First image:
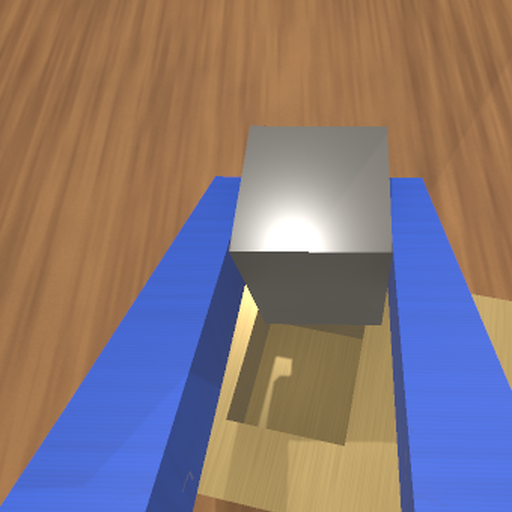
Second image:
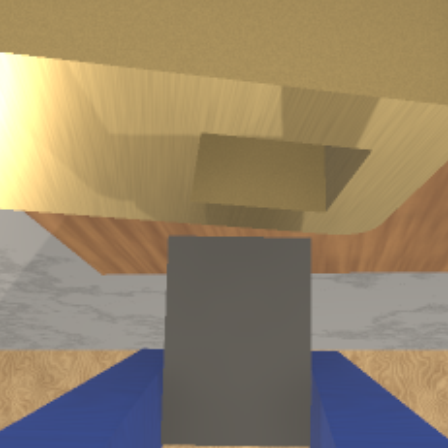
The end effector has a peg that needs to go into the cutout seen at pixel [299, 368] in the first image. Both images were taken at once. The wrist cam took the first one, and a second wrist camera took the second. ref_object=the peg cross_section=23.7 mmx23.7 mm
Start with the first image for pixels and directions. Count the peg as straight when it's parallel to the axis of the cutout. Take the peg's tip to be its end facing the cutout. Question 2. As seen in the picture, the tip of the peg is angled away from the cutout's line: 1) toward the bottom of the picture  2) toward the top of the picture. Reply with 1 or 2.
1

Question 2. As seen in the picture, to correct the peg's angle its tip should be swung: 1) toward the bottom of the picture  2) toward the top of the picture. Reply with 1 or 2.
2

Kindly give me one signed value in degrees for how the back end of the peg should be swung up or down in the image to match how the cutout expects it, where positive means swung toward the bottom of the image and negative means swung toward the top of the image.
+3°

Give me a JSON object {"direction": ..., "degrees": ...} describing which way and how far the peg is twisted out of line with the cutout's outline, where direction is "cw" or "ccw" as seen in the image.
{"direction": "ccw", "degrees": 10}

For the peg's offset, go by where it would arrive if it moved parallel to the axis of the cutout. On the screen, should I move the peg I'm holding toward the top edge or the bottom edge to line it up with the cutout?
bottom

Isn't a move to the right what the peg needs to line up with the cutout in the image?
No

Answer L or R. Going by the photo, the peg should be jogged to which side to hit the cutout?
L
